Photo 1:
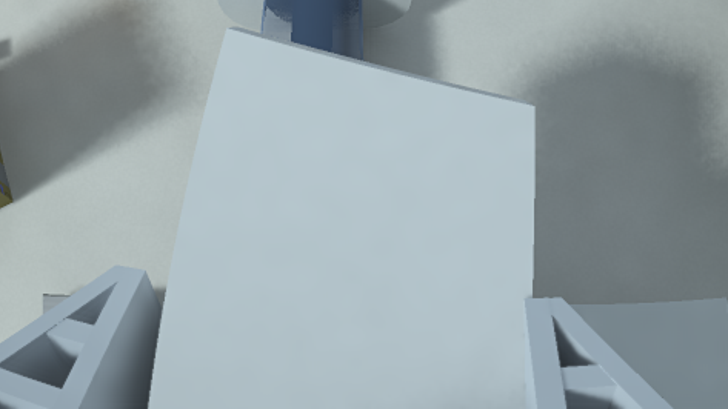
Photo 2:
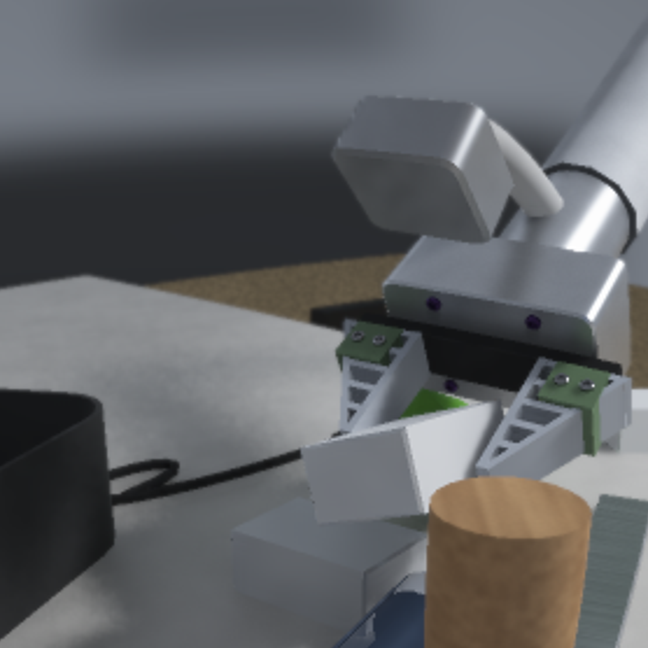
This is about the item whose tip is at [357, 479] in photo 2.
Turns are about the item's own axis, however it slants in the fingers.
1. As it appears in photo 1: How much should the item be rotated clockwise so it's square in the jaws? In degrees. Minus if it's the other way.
-23

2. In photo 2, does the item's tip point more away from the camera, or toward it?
toward

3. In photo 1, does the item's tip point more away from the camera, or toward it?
away
